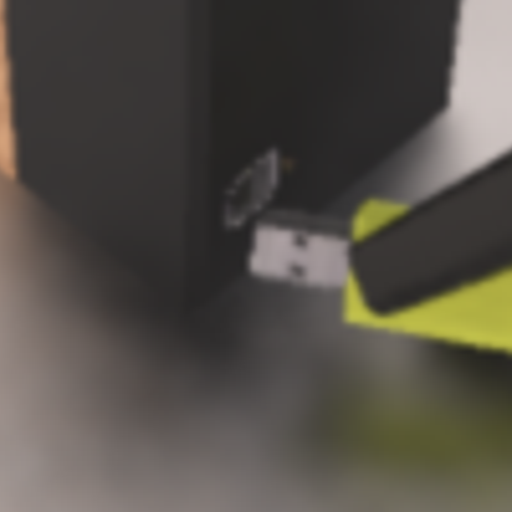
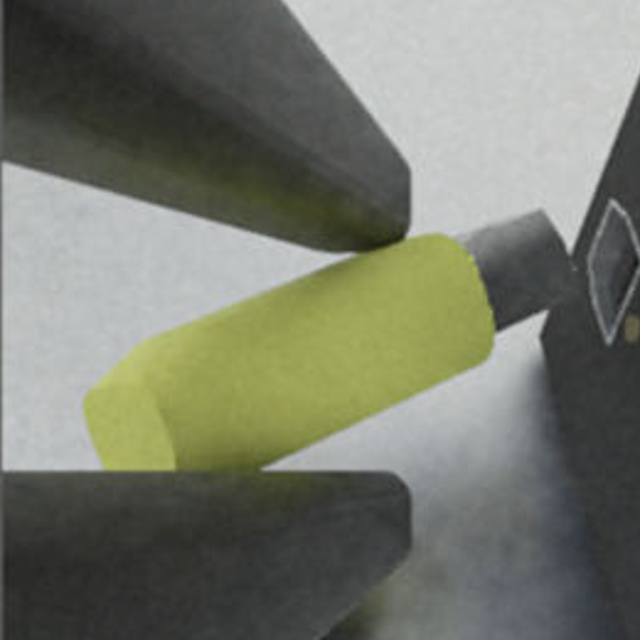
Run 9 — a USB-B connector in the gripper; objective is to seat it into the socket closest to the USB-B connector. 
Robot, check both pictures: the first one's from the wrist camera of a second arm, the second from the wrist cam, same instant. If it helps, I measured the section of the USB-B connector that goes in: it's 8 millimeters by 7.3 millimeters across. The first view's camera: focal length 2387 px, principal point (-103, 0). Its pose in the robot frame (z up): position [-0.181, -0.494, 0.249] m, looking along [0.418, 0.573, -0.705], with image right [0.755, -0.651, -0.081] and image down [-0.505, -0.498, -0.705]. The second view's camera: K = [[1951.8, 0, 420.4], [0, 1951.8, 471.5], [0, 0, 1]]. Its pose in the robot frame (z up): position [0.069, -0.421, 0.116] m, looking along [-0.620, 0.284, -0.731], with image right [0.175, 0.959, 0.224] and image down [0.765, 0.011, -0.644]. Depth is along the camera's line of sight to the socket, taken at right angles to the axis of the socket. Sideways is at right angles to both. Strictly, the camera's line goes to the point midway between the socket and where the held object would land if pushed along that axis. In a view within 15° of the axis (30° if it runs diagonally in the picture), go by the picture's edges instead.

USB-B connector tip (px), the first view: (257, 243)
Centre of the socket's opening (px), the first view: (249, 192)
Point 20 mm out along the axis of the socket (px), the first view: (372, 282)
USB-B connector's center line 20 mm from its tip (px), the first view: (420, 270)
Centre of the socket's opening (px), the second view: (613, 266)
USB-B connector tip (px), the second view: (535, 256)
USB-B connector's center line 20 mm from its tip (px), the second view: (349, 338)
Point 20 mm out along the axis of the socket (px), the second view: (365, 256)
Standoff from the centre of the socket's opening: 4.8 mm
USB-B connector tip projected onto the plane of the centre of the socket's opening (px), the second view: (592, 259)
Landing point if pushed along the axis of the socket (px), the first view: (229, 222)
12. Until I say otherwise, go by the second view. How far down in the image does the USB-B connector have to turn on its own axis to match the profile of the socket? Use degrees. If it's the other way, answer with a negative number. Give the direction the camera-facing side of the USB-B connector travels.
-40
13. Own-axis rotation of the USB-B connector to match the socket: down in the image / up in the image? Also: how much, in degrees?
Up, 40°
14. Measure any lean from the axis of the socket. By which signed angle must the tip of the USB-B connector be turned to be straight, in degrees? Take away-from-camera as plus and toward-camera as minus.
-25°
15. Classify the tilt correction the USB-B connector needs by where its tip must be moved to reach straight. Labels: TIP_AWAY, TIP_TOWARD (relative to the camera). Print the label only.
TIP_TOWARD
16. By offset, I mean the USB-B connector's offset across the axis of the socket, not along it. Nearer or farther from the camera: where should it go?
nearer
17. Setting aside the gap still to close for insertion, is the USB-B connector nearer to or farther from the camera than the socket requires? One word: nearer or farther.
farther
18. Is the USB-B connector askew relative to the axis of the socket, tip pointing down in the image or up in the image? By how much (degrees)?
Up, 19°
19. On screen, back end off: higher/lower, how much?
Lower, 19°
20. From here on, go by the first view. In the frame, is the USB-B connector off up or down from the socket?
down
